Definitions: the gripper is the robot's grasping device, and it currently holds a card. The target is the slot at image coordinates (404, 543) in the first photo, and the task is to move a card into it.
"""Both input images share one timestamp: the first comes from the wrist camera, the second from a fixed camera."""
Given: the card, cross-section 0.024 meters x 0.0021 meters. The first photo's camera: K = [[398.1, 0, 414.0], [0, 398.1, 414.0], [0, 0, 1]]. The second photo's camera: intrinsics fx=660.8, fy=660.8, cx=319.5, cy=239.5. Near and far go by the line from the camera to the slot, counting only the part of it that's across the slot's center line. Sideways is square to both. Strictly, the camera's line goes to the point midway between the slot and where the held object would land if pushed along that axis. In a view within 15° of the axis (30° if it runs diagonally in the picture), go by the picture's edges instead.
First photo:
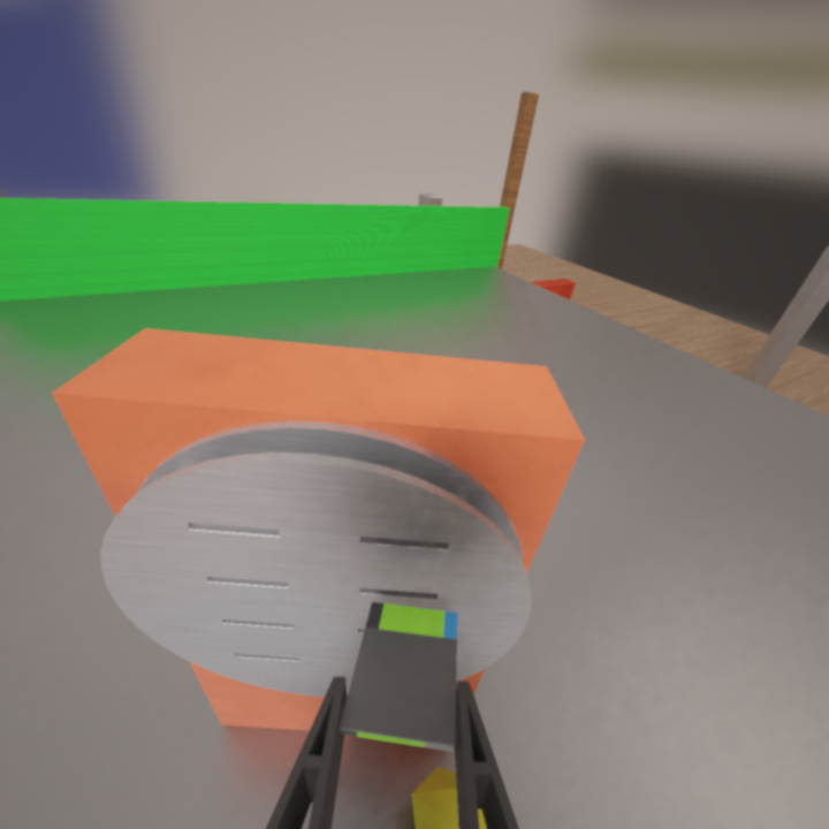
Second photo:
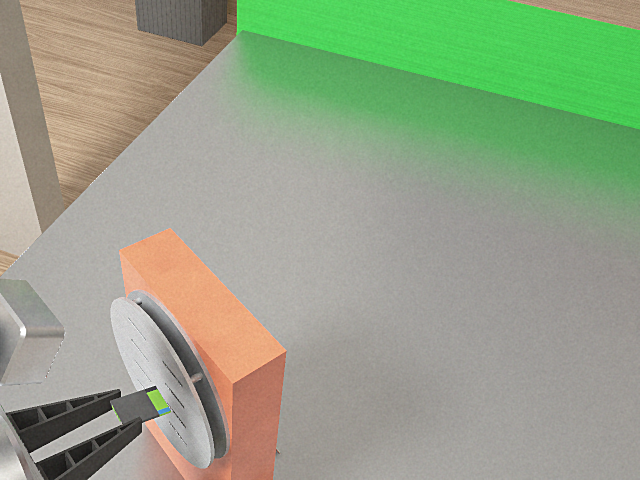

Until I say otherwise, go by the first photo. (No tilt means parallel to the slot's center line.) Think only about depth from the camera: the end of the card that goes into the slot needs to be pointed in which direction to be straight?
Toward the camera
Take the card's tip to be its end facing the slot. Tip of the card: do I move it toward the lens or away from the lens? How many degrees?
Toward the lens, 11°
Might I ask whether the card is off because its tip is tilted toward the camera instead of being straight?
No
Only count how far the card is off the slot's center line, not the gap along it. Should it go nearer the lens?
Yes
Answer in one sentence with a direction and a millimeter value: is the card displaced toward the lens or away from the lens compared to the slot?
It is displaced 15 mm away from the lens.
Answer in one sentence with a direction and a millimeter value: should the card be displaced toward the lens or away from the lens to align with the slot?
It should be displaced 15 mm toward the lens.
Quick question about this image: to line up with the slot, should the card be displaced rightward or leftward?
It should be displaced leftward.
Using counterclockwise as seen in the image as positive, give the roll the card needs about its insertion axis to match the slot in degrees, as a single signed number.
-4
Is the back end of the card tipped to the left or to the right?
left
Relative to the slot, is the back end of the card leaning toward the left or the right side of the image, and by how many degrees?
Toward the left side, 6 degrees
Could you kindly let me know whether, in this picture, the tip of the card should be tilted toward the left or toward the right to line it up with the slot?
The tip should be tilted toward the left.
